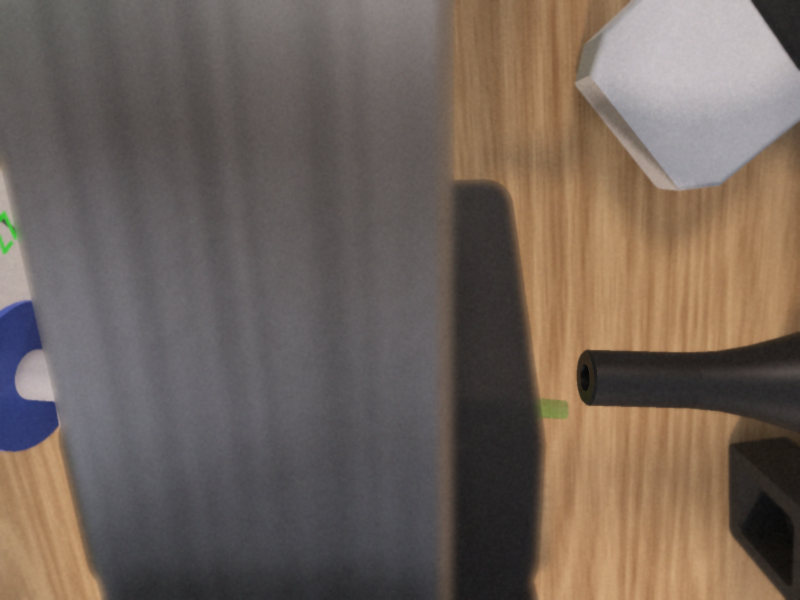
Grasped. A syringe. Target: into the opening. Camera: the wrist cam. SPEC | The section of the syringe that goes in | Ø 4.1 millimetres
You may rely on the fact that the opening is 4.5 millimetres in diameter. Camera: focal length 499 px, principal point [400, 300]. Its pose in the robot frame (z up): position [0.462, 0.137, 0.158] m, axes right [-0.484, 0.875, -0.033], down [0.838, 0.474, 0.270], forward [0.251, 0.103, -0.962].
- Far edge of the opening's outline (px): [580, 377]
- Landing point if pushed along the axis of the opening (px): [566, 409]

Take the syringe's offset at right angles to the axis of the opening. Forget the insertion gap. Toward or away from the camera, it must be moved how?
Toward the camera
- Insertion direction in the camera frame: [1.00, 0.02, -0.03]

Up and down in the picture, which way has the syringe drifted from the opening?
Down

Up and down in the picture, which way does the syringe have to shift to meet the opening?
Up
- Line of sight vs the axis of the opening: 71°
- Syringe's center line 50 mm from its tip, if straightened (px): [298, 402]
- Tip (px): [565, 409]

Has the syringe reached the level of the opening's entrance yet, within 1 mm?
Yes
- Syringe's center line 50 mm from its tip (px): [298, 391]
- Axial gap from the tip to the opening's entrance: 0.2 mm

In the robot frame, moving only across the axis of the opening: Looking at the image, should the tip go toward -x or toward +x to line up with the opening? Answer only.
-x
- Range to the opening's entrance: 9.0 cm

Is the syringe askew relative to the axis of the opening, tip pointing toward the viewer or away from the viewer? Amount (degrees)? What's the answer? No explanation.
Away, 1°

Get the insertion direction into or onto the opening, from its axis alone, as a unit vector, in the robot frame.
[-0.47, 0.88, 0.00]

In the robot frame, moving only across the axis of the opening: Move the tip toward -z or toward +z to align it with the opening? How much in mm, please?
+z, 6.8 mm

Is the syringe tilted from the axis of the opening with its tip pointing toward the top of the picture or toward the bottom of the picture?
Down
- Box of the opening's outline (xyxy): [580, 363, 589, 391]

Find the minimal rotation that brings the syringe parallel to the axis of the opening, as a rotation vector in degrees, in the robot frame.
[0, 0, 2]

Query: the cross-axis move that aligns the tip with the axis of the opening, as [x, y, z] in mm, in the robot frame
[-8.5, -4.5, 6.8]
